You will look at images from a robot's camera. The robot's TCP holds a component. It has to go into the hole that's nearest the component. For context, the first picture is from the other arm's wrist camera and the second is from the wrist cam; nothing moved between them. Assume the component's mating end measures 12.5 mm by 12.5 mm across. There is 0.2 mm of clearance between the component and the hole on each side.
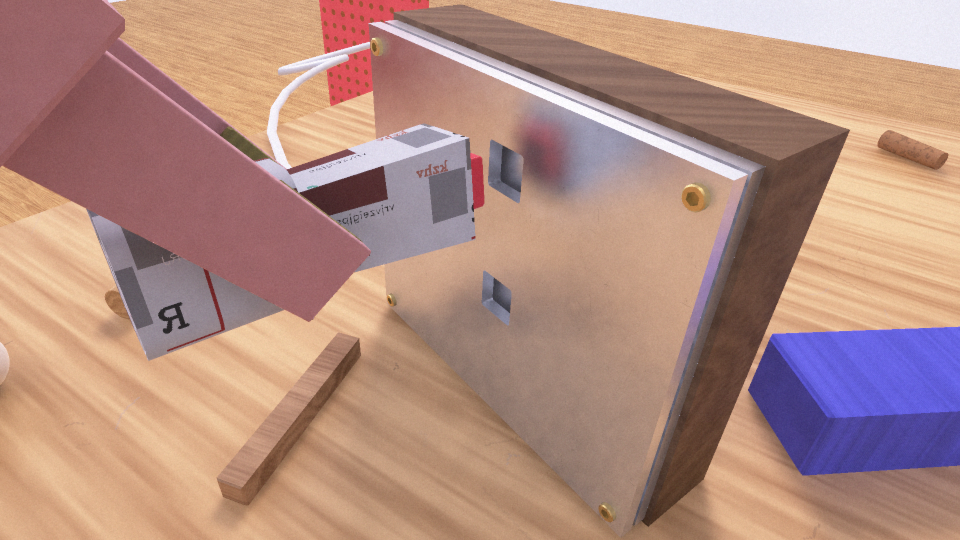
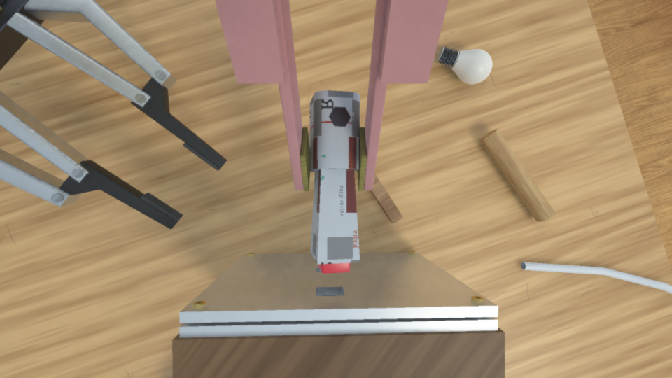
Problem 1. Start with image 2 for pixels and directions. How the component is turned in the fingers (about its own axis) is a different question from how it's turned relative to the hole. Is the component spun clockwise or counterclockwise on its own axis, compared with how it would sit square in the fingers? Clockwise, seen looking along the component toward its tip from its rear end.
counterclockwise
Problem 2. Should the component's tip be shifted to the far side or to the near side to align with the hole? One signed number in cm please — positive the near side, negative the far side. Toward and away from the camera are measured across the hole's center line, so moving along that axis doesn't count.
-0.1
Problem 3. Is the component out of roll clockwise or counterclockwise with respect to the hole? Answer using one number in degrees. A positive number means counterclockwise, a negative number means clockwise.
8
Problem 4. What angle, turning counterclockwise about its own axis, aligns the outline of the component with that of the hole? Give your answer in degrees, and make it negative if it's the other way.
-8
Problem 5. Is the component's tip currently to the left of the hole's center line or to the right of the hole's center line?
right
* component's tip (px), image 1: (468, 175)
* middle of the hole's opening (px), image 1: (504, 171)
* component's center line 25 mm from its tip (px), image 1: (377, 203)
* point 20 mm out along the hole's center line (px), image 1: (438, 192)
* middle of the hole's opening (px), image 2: (329, 291)
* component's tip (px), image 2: (333, 269)
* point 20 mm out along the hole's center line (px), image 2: (329, 247)
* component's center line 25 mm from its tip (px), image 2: (333, 214)
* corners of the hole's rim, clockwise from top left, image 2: (315, 287), (342, 286), (345, 295), (315, 296)
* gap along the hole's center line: 1.0 cm
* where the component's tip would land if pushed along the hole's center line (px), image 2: (333, 291)
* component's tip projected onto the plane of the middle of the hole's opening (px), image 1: (501, 165)
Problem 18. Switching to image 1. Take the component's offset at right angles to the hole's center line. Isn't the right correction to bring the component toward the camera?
Yes
